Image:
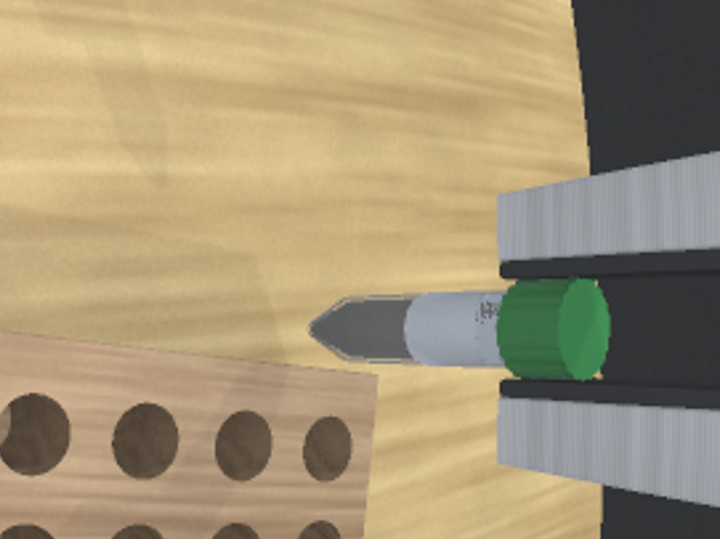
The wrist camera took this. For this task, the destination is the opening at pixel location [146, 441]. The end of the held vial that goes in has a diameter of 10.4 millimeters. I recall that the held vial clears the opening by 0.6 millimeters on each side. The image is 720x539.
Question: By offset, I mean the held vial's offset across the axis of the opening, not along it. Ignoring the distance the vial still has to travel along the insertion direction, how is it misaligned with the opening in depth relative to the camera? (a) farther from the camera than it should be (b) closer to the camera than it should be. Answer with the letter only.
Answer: a
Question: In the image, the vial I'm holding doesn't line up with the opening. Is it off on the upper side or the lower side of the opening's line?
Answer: upper
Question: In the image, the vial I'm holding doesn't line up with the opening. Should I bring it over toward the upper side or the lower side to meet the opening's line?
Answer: lower
